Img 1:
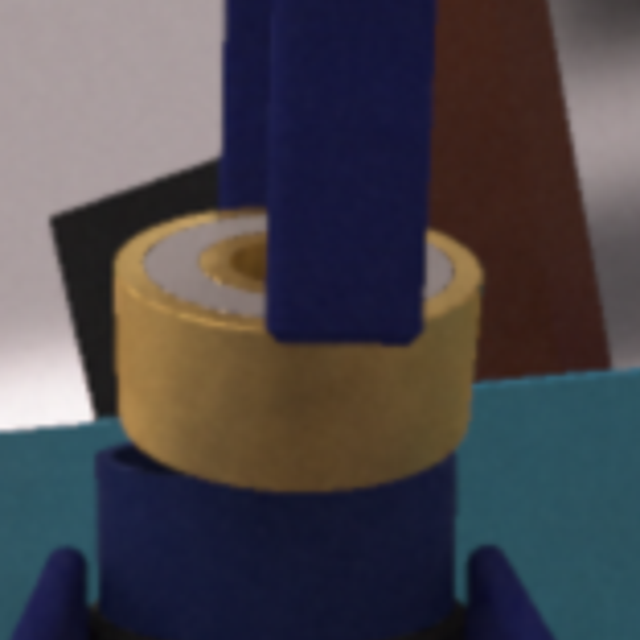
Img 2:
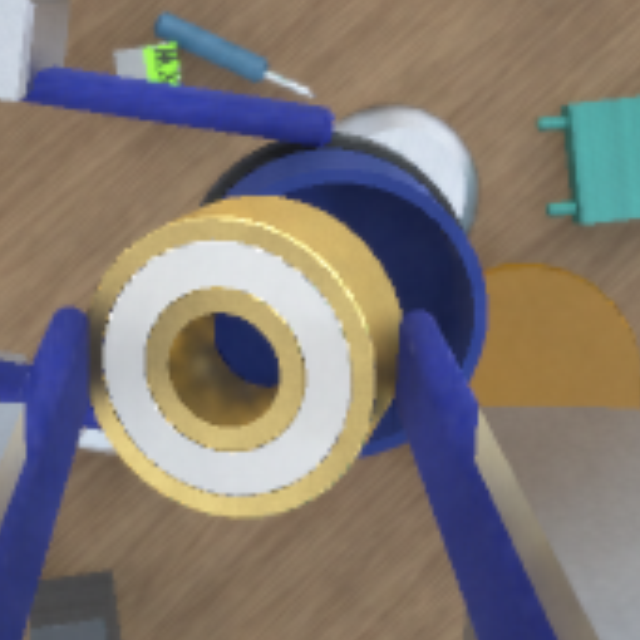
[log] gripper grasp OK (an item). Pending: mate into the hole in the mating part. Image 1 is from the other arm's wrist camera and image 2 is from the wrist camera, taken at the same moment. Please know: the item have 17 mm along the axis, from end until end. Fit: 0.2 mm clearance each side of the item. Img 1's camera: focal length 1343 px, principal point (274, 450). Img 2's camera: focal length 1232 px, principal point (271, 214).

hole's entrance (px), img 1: (275, 452)
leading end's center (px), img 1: (294, 406)
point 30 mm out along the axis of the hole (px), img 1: (274, 197)
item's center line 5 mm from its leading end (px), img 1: (295, 365)
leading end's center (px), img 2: (264, 335)
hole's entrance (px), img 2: (337, 317)
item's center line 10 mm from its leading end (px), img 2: (241, 355)
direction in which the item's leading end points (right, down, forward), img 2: [0.30, -0.17, 0.94]
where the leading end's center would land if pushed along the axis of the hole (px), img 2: (263, 321)
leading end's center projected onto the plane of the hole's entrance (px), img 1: (294, 465)
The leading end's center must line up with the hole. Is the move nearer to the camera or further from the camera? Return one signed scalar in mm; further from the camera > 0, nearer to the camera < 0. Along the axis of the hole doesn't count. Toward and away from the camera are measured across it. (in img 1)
+10
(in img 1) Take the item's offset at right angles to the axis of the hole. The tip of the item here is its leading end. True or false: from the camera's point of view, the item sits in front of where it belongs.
True
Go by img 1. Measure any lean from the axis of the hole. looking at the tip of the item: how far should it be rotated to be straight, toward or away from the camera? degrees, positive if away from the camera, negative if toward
-19.3°
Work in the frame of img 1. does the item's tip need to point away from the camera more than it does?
no
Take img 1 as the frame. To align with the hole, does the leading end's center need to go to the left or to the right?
left
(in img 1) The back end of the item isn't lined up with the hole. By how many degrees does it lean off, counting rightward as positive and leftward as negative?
+1.7°
